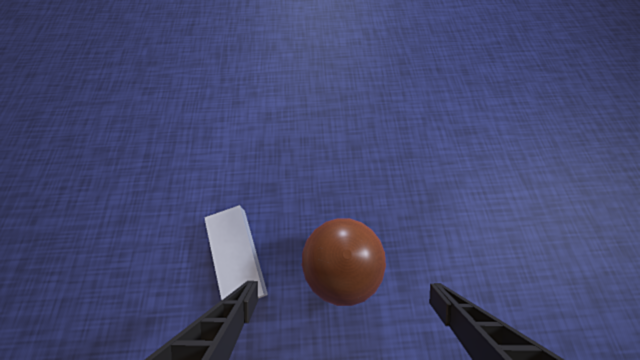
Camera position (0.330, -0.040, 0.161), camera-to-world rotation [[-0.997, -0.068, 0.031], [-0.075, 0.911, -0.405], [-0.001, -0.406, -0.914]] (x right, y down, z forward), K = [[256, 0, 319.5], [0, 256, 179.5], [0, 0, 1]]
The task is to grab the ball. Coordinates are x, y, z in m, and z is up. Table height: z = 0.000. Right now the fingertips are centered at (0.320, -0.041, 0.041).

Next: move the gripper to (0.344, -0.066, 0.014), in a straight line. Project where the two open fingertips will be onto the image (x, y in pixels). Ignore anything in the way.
(234, 239) and (363, 241)

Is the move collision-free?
No.
